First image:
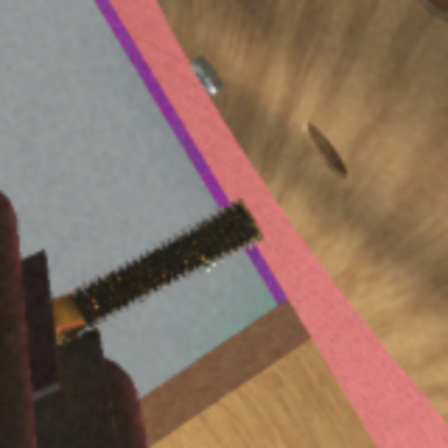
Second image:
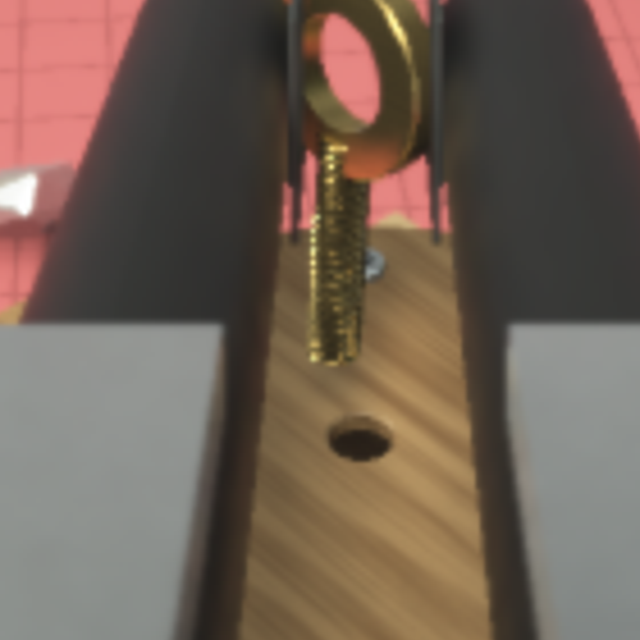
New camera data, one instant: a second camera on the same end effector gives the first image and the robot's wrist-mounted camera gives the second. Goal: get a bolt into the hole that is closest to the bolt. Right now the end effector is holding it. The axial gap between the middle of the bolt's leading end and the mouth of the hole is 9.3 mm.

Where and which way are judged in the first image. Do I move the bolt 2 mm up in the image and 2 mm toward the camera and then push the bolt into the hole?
Not yet. Swing the bolt's rear end 5.8° down in the image and 4.2° toward the camera, pivoting on its tip. Then make that move, and guide it straight in.
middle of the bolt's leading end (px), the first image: (251, 218)
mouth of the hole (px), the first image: (324, 149)
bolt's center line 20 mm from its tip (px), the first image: (74, 313)
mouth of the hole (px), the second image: (361, 435)
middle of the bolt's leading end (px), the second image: (333, 351)
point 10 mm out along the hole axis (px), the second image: (362, 353)
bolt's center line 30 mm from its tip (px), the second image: (350, 55)
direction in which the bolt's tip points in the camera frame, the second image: [-0.05, 0.90, 0.44]
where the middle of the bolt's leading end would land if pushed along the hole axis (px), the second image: (333, 428)
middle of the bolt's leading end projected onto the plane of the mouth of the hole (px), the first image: (329, 166)

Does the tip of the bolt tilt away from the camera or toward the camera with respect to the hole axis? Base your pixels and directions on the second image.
toward
